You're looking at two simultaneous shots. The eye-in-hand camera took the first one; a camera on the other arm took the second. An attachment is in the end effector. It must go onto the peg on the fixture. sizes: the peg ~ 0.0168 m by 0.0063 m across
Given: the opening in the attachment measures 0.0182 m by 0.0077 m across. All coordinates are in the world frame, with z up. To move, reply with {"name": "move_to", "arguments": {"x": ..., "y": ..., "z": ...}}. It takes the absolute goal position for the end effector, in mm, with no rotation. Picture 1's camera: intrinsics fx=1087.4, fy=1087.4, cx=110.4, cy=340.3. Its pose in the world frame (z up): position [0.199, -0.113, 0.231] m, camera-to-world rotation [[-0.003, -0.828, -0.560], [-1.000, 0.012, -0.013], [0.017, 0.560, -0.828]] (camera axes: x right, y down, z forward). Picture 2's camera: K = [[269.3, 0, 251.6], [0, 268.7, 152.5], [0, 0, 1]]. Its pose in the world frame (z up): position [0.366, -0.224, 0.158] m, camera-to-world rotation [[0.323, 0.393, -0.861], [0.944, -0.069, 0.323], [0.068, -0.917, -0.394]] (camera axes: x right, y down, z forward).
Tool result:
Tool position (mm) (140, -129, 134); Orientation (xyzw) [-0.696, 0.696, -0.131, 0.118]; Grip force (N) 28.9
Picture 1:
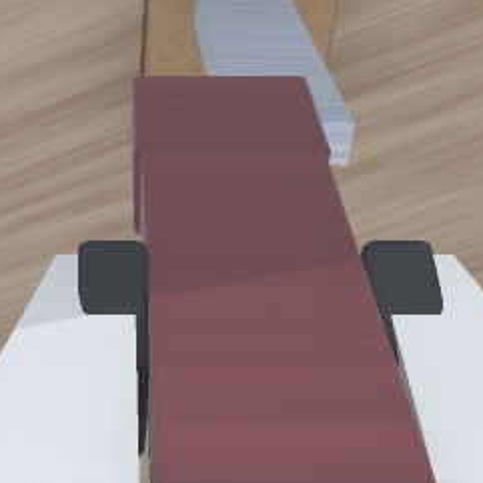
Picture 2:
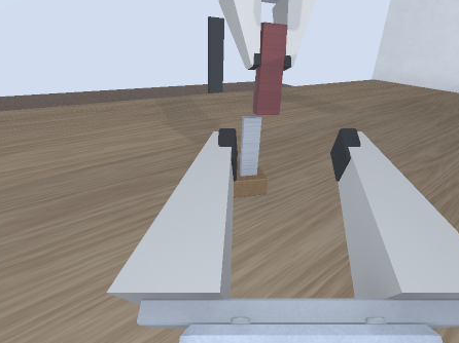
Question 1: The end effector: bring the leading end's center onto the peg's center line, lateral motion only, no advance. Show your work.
Now at (140, -129, 134)
Move by (-6, -11, 0)
x: 140 - 6 = 134
y: -129 - 11 = -140
z: 134 + 0 = 134
Answer: {"name": "move_to", "arguments": {"x": 134, "y": -140, "z": 134}}
